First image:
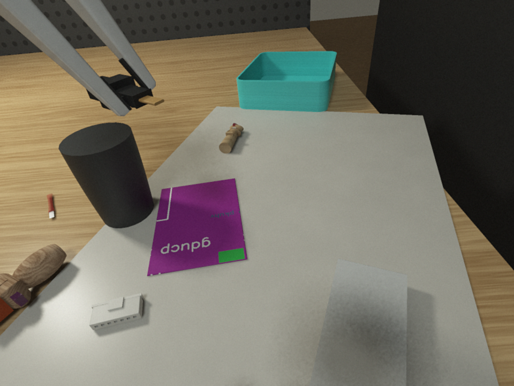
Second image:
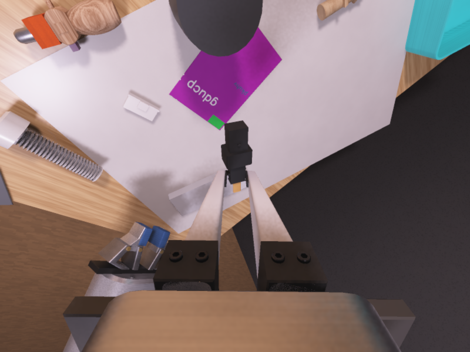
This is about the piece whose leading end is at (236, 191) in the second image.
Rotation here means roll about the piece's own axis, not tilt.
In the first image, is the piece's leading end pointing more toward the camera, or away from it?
Toward

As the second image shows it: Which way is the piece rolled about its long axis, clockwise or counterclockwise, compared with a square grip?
Counterclockwise

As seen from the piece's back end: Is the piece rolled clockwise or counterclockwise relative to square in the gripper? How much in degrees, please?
19° counterclockwise

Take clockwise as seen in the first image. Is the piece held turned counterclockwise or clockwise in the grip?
Clockwise

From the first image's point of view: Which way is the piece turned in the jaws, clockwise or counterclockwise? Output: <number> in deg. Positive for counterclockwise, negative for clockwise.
-19
